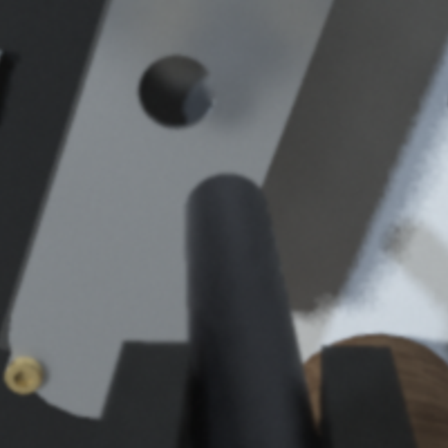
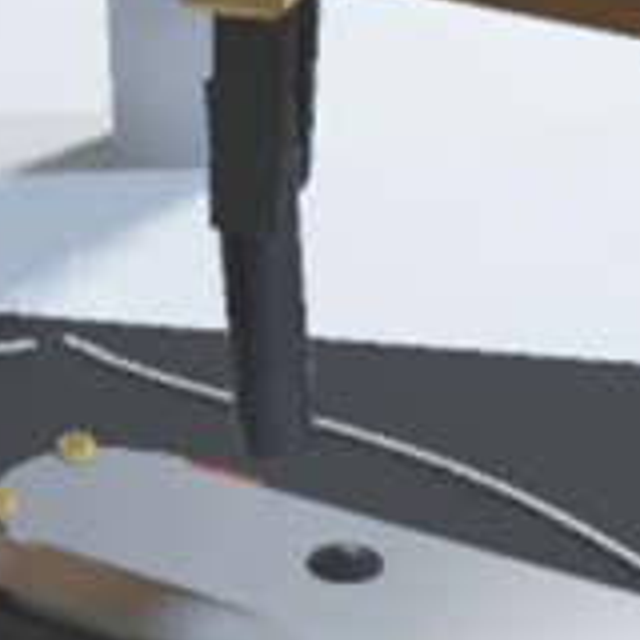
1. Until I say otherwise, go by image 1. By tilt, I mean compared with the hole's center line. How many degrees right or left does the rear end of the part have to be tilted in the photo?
4° left.

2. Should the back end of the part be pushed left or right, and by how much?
Left, 4°

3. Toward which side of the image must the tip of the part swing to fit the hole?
Right

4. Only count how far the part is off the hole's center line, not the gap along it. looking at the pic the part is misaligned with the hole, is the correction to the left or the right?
to the left

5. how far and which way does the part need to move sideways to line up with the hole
9 mm left

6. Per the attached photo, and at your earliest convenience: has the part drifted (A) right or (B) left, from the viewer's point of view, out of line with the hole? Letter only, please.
A

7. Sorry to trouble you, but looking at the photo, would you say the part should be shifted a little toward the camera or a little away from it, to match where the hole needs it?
toward

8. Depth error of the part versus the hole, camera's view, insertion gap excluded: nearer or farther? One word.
farther

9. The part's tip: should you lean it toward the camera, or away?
away

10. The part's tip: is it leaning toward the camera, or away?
toward
